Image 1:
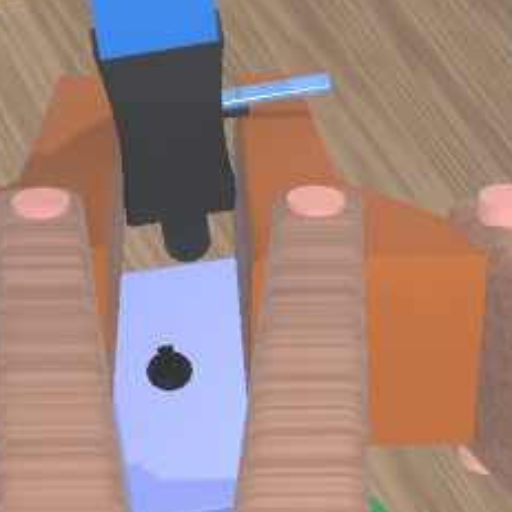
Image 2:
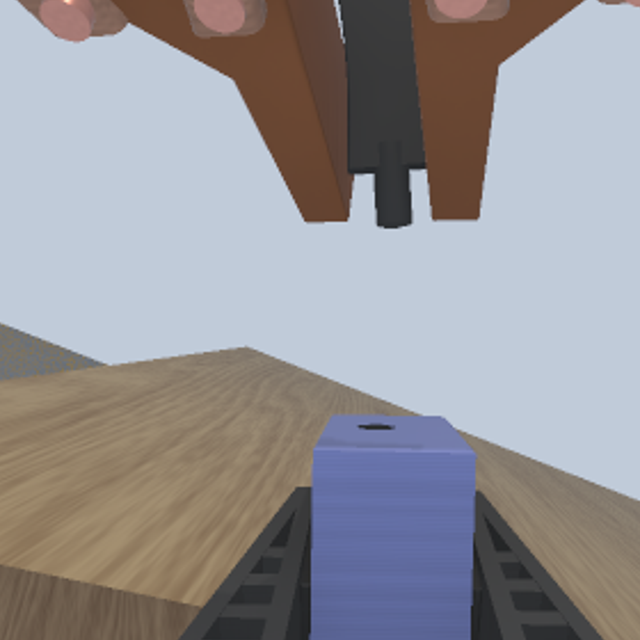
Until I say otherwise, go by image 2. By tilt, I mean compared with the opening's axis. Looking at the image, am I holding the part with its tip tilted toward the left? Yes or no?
No
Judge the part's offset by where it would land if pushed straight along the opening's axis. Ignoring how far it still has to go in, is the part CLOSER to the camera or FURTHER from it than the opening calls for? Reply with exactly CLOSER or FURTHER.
CLOSER
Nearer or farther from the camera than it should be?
nearer
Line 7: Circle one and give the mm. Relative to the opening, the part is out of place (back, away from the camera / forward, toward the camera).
Forward, toward the camera, 1.4 mm
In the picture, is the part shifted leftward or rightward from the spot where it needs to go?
It's shifted rightward.
